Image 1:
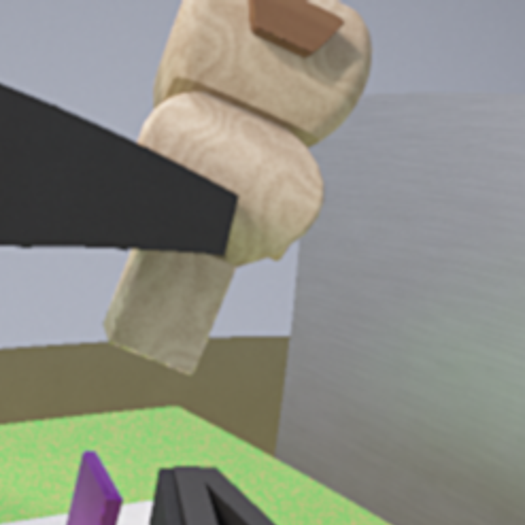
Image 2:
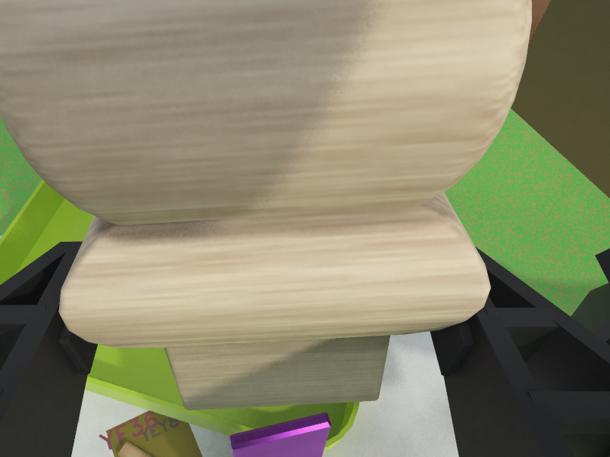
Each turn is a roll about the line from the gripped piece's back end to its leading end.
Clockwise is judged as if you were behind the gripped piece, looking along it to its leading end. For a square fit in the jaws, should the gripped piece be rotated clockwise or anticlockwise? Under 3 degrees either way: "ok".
ok
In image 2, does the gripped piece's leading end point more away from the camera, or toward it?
Away
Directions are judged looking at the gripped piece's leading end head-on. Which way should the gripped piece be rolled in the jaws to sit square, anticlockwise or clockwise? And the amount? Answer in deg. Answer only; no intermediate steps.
Anticlockwise, 1 degree
